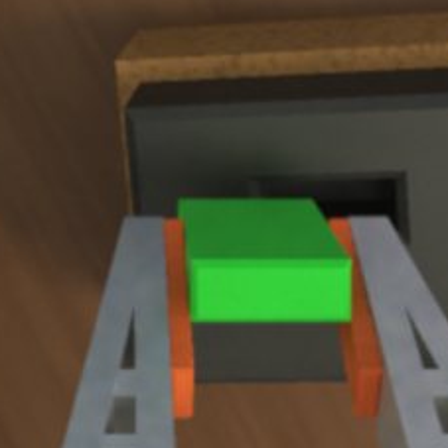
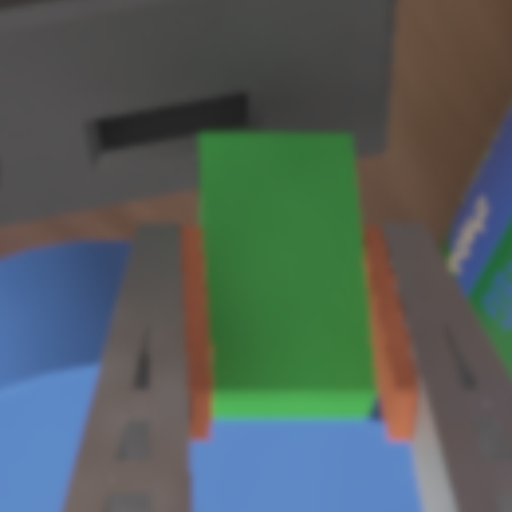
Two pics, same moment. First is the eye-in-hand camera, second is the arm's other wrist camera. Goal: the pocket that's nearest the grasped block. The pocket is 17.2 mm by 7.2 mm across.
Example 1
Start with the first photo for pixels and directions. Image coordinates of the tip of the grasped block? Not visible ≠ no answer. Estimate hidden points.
(244, 223)

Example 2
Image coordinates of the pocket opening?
(328, 210)

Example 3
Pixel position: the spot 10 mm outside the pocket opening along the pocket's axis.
(327, 238)

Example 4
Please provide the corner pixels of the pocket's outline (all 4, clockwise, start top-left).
(258, 185), (396, 180), (399, 235), (262, 239)

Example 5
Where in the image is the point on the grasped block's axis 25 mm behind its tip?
(266, 279)

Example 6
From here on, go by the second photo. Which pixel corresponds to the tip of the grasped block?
(273, 142)

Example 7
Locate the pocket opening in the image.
(175, 130)

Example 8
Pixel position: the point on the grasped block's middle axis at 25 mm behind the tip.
(287, 361)

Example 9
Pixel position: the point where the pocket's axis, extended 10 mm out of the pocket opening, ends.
(192, 205)

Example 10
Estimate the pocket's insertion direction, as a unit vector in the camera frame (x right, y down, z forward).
[-0.16, -0.72, 0.67]

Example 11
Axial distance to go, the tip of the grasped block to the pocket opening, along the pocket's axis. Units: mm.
4 mm

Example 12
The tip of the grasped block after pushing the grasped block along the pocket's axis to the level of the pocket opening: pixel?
(265, 113)

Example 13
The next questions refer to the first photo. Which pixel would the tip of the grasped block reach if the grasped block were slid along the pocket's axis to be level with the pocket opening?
(247, 213)

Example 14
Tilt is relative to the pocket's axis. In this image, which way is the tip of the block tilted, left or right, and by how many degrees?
Left, 8.6 degrees

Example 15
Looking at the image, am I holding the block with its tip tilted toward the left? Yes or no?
Yes

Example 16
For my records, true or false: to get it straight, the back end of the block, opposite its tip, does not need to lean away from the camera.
False

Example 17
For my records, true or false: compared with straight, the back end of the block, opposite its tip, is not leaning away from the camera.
True

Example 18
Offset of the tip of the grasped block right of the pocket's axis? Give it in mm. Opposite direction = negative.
-10

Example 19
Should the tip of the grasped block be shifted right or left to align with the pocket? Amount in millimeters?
right, 10 mm

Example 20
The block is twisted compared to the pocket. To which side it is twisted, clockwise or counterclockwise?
Clockwise

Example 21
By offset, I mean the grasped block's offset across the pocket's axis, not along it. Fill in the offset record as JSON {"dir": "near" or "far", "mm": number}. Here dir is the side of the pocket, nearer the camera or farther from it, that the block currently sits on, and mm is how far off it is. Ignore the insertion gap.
{"dir": "far", "mm": 2}

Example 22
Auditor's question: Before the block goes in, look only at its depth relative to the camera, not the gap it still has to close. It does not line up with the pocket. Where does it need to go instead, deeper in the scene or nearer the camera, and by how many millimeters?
Nearer the camera, 2 mm
